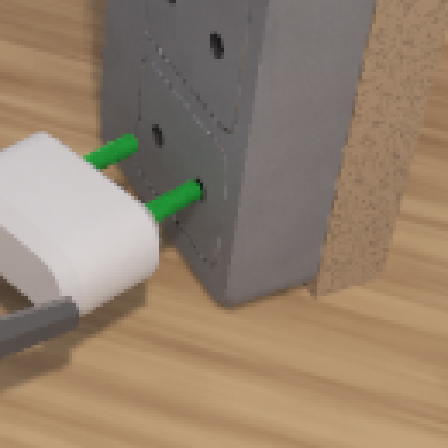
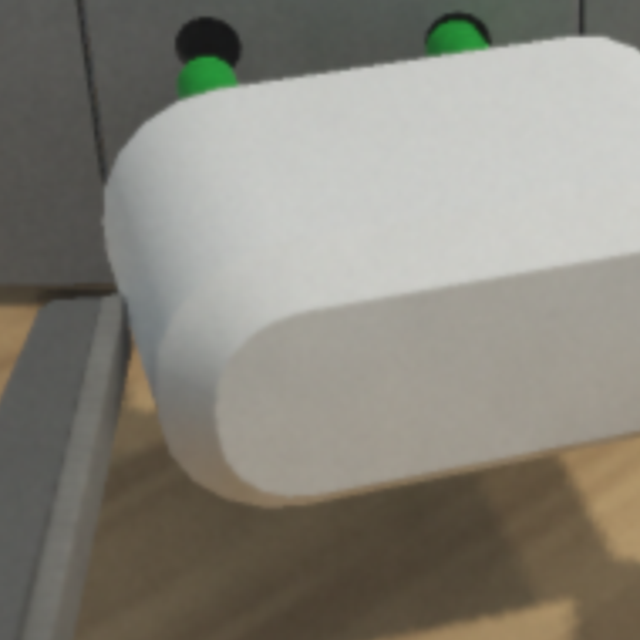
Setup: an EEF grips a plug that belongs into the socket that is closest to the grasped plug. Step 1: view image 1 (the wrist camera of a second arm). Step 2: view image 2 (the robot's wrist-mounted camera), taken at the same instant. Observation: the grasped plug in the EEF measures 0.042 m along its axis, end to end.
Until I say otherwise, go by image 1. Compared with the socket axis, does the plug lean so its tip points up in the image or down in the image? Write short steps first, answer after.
Tip at (164, 165)
30 mm back along its center line: (52, 225)
If it were straight, that would be at (29, 202)
The difference has a component of 27.9 px down in the image
At about 5.11 px/mm, that's 27.9 / 5.11 = 5.5 mm
Its rear end leans asin(5.5 / 30) = 11° that way, so its tip points up in the image
Answer: up
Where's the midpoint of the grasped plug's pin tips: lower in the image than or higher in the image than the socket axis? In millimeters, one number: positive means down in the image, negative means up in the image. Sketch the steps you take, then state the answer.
Tip at (164, 165), socket at (178, 162)
Gap along the axis ≈ 3.3 mm
Pushed straight in, it lands at (178, 161)
Its miss has a component of 0.9 px up in the image
Scale that way ≈ 4.88 px/mm
Offset = 0.9 / 4.88 = 0.2 mm
Answer: -0.2
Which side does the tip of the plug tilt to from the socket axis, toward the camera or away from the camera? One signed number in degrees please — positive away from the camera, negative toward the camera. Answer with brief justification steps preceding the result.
If it were straight, the plug would be seen about 67° from end-on
It's seen about 55° from end-on
Its rear end leans 67 - 55 = 12° toward the camera, so its tip points away from the camera
Answer: 12
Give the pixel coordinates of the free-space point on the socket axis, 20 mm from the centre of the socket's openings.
(90, 186)
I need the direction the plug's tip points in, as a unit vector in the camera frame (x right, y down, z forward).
[0.74, -0.46, 0.48]
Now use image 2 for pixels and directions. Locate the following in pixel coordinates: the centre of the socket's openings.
(333, 44)
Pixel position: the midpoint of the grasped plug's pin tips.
(329, 63)
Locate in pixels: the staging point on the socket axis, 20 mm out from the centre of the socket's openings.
(322, 176)
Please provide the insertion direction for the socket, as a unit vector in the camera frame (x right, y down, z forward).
[-0.02, -0.58, 0.81]
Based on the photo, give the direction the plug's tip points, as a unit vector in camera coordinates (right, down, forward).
[-0.30, -0.55, 0.78]
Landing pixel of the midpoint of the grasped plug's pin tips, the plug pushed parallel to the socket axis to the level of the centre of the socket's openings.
(331, 43)
